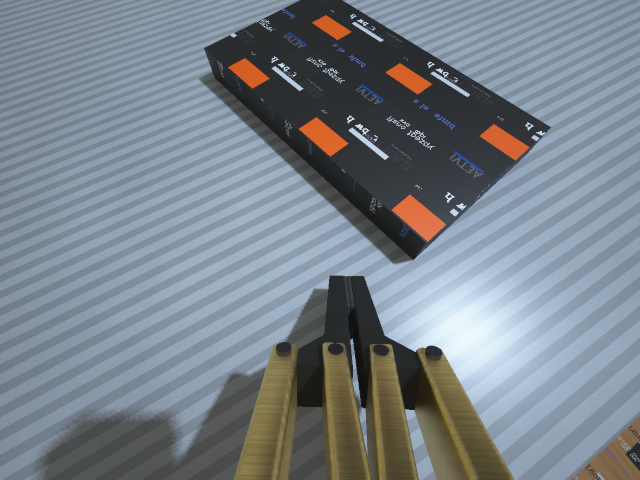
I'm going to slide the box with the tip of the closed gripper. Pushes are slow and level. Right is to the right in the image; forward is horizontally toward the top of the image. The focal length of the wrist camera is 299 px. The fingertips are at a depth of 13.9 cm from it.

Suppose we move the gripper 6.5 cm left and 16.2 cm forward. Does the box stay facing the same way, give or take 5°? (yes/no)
no
